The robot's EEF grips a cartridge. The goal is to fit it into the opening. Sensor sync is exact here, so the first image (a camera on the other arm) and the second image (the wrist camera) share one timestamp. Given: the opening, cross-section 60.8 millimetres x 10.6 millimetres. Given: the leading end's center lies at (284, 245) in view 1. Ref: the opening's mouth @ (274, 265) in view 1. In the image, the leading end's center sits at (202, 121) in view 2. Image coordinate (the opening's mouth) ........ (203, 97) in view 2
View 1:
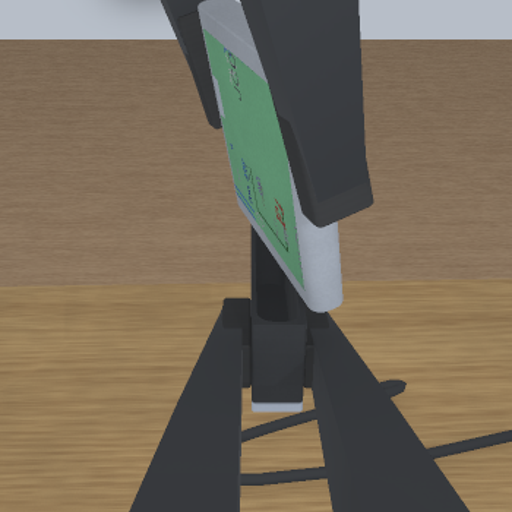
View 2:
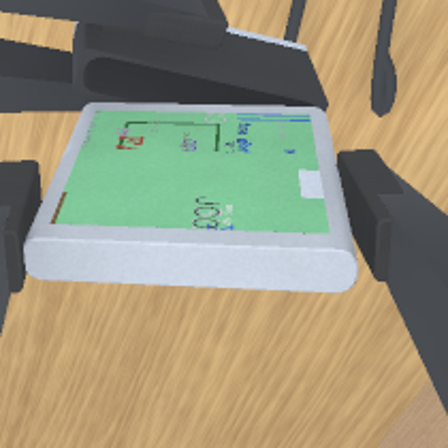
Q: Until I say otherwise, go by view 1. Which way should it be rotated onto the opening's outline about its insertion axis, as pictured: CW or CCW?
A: CW

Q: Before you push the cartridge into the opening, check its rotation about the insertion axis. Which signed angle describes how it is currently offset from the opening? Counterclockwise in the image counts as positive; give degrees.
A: +19°

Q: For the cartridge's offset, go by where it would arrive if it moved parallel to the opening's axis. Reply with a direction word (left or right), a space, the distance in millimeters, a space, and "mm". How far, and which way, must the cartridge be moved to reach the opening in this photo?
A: left 2.7 mm

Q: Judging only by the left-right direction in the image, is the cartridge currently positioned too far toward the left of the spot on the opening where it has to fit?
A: No

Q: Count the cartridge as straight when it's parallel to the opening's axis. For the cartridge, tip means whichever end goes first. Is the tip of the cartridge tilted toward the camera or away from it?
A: away

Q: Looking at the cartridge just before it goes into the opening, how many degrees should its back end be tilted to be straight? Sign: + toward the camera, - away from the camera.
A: -14°

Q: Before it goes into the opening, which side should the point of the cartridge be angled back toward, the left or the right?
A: It should be angled back toward the left.

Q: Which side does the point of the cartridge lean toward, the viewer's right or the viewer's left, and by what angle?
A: The viewer's right, 8°
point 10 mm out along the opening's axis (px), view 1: (274, 233)
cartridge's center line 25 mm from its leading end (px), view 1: (272, 168)
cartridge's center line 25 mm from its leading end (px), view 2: (196, 170)
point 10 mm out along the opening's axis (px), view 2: (208, 122)
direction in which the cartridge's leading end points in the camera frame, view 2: [0.11, -0.41, 0.91]
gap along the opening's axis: 6.2 mm
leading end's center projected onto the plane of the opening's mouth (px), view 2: (199, 105)
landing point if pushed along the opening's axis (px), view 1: (283, 265)
